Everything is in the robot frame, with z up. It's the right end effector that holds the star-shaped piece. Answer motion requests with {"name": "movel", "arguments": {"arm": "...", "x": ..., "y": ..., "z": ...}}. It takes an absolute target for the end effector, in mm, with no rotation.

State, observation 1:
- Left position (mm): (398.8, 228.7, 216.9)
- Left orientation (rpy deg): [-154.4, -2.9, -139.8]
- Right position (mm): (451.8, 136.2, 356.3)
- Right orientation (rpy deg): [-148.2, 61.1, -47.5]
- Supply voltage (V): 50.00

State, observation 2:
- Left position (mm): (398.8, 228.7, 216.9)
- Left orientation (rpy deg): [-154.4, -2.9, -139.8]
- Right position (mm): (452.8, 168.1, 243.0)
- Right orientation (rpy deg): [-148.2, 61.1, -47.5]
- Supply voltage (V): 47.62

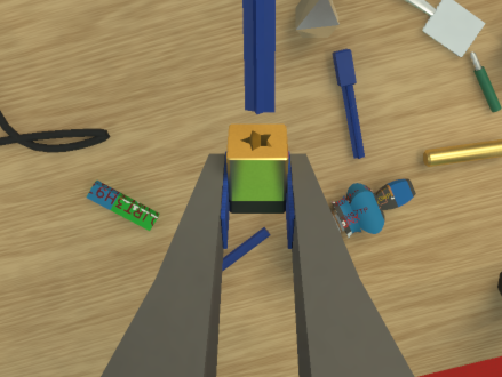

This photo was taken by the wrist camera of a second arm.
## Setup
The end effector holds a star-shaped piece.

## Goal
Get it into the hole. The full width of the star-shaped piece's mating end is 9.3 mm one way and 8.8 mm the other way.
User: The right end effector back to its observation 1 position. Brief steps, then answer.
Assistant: Now at (452.8, 168.1, 243.0)
Move by (-1.0, -31.9, 113.3)
x: 452.8 - 1.0 = 451.8
y: 168.1 - 31.9 = 136.2
z: 243.0 + 113.3 = 356.3
=> {"name": "movel", "arguments": {"arm": "right", "x": 451.8, "y": 136.2, "z": 356.3}}
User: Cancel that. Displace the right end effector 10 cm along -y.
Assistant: {"name": "movel", "arguments": {"arm": "right", "x": 452.8, "y": 68.1, "z": 243.0}}
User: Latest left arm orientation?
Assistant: [-154.4, -2.9, -139.8]
